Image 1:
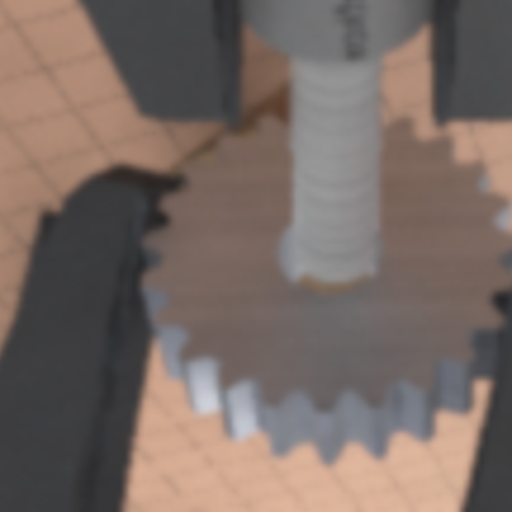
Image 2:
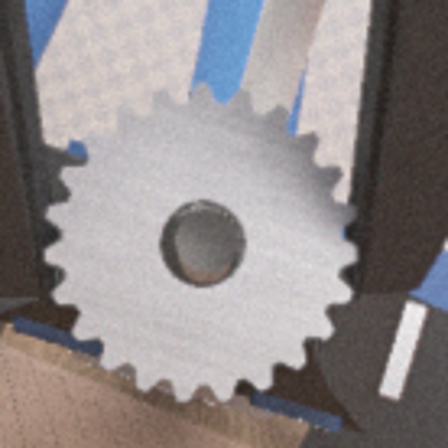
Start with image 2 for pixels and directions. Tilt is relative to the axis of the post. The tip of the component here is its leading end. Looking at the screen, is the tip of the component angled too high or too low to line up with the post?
Too high

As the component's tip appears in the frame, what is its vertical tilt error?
Tip tilted up

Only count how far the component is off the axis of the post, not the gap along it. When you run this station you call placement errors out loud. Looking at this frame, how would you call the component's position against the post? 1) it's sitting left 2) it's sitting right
1

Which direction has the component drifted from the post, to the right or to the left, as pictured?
It has drifted to the left.

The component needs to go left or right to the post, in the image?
Right

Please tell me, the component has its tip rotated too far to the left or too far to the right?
Too far to the left.

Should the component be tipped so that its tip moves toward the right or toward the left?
Its tip should move toward the right.

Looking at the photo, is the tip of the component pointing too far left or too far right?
It's pointing too far left.
